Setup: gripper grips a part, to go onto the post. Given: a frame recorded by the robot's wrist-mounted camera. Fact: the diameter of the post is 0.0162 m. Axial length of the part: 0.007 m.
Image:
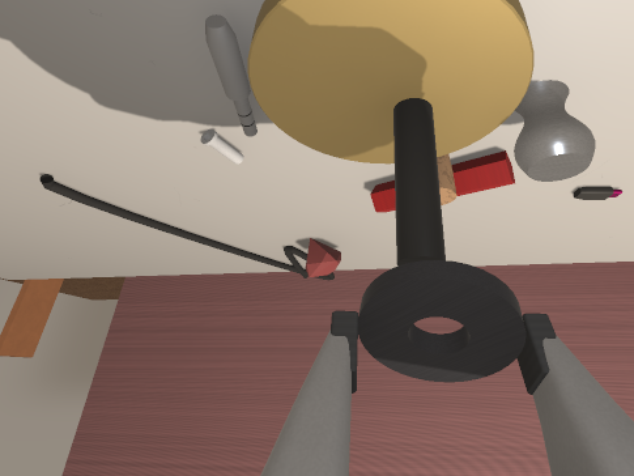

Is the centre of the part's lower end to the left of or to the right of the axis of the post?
Right

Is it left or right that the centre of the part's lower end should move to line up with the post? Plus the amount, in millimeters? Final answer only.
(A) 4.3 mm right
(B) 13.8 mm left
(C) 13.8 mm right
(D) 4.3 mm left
D

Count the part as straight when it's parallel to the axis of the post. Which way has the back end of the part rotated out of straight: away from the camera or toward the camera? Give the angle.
Toward the camera, 29.4°

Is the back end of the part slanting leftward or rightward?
It slants leftward.

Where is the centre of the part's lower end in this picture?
(438,316)

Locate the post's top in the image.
(421,263)

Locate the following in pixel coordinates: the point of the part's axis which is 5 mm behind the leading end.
(438,330)

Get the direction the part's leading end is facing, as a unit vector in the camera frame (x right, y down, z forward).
[0.13, -0.54, 0.83]

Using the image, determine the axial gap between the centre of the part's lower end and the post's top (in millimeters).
16.3 mm

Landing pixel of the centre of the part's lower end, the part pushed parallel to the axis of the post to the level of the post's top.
(434,263)
